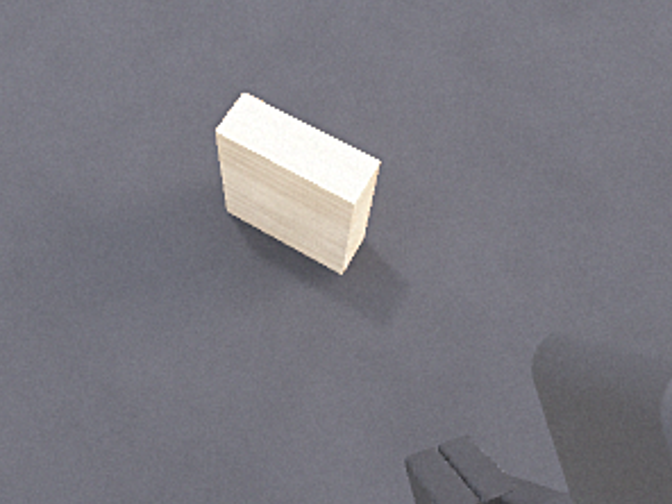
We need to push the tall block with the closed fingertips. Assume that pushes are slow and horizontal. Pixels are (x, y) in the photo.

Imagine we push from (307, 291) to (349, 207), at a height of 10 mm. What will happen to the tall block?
It slides, and turns counterclockwise by about 50° (seen from above).
